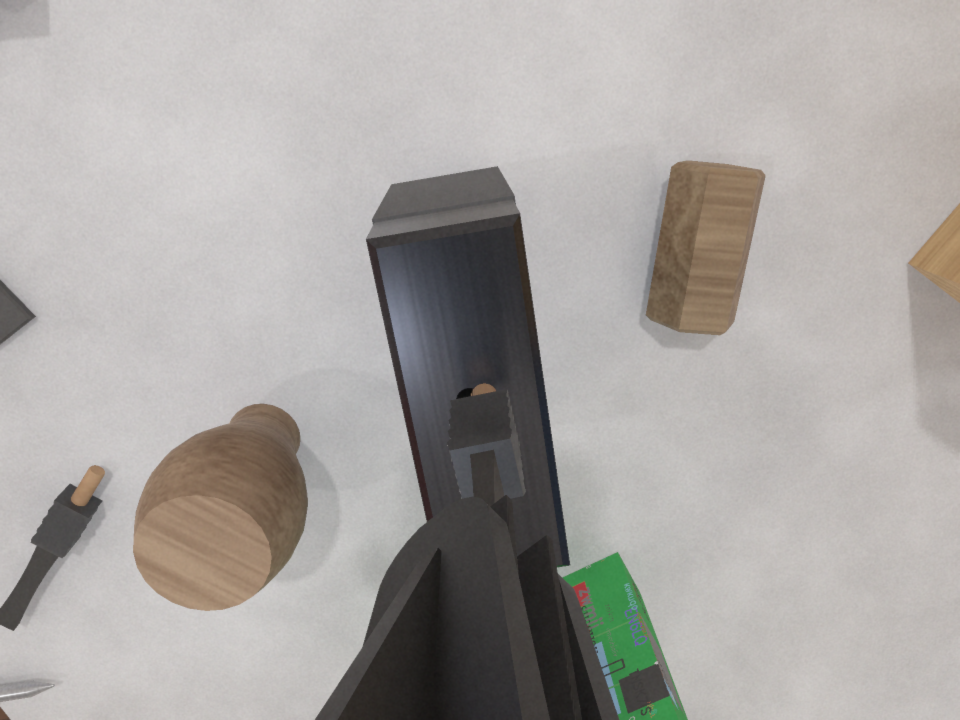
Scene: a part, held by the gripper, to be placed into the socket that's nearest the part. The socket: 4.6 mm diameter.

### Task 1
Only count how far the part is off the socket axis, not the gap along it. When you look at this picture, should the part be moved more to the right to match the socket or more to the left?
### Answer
left
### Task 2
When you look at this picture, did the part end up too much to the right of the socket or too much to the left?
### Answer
right
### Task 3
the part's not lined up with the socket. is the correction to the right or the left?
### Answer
to the left
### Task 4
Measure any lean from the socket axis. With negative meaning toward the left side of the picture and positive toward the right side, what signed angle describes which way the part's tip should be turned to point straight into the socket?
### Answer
-1.8°
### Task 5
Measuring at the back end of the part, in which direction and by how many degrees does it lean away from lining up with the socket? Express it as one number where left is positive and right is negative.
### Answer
+1.8°
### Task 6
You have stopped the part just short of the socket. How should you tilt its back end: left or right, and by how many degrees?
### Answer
Right, 1.8°
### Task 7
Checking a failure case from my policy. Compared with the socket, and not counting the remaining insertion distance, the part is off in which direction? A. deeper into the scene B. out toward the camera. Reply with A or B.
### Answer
B
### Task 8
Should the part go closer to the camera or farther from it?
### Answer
Farther
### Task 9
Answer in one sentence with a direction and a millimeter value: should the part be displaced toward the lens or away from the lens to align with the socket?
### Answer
It should be displaced 1.5 mm away from the lens.
